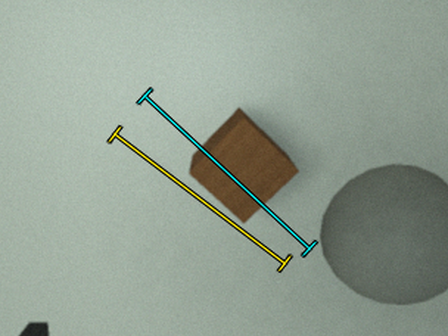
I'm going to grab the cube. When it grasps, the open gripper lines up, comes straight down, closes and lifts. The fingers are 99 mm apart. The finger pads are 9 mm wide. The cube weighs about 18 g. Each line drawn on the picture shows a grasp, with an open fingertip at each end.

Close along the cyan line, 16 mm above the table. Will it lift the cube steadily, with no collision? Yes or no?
Yes
